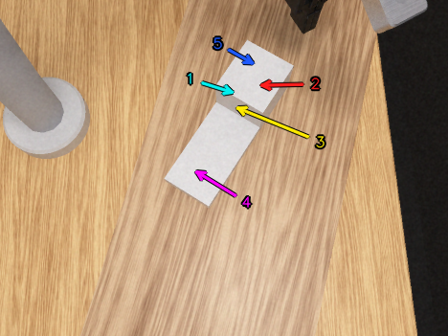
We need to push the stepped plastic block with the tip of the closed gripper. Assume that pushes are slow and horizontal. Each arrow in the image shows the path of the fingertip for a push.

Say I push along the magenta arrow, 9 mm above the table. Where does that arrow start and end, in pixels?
From (235, 195) to (197, 172)

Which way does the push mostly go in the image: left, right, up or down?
left

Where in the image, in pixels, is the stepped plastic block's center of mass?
(241, 106)

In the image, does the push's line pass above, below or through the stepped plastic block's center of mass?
Below it

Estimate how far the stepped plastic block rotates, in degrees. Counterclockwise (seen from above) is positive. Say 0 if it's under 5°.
-23
